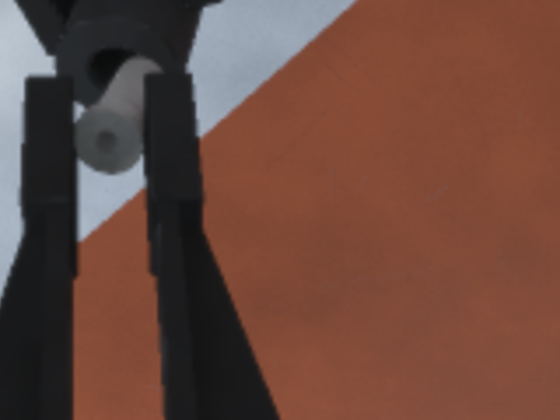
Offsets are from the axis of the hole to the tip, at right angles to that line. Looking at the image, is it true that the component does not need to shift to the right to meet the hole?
Yes
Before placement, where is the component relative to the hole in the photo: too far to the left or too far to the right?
It's too far to the right.
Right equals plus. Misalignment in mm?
3.7 mm
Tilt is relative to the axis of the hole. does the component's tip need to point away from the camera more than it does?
no
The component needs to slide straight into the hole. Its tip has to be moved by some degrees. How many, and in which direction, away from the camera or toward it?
11 degrees, toward the camera.
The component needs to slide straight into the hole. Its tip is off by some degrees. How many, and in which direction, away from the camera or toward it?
11 degrees, away from the camera.
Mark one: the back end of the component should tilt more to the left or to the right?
right
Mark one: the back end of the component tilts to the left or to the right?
left
